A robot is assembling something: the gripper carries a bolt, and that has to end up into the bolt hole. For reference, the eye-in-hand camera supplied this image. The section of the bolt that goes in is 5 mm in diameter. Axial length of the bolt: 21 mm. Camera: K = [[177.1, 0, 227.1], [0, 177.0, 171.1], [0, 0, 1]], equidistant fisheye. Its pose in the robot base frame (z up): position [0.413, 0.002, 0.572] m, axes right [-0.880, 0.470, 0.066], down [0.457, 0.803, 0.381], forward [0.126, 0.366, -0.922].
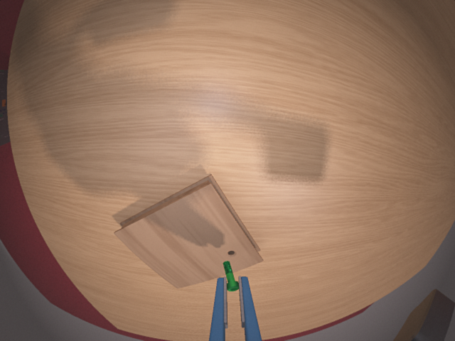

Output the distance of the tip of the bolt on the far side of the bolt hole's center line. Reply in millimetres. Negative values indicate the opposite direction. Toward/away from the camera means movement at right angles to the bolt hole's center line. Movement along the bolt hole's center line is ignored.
-4.6
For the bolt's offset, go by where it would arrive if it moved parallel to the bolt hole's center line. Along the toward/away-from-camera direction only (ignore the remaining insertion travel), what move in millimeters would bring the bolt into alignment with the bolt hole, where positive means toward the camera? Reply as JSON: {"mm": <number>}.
{"mm": -4.6}
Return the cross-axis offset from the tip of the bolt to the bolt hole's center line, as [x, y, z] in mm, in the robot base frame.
[-1.8, 5.9, 0.0]
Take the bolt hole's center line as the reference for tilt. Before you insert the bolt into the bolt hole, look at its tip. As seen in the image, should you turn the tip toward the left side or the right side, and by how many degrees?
The right side, 8 degrees
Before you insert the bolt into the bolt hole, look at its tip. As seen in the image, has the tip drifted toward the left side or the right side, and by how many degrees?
The left side, 8 degrees
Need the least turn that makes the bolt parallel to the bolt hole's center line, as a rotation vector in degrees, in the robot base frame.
[8, 5, 0]
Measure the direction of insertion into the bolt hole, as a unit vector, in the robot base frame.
[0.00, 0.00, -1.00]
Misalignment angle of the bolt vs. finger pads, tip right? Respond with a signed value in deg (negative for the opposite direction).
-11
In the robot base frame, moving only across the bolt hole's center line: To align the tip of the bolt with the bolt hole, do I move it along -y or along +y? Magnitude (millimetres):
+y, 5.9 mm
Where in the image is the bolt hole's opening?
(231, 253)
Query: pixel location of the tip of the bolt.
(226, 262)
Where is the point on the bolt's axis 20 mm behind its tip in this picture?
(233, 287)
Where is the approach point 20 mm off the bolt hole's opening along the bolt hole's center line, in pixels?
(233, 275)
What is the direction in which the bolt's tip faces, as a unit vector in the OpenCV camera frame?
[-0.21, -0.44, 0.87]
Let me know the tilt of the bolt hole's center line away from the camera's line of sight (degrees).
49 deg
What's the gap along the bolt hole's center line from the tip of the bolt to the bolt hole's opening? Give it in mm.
11.8 mm
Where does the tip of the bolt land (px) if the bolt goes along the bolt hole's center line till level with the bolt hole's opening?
(225, 250)
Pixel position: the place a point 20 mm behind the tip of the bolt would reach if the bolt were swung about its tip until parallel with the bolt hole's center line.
(228, 287)
